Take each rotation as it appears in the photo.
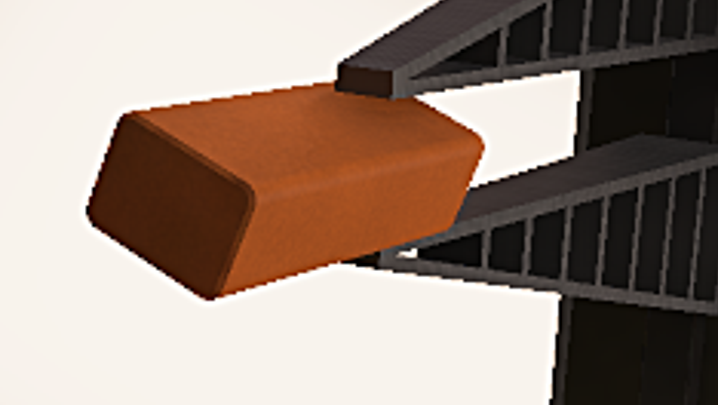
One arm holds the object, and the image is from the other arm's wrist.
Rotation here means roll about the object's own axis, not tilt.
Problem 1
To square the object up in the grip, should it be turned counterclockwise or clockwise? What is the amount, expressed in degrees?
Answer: 20° counterclockwise
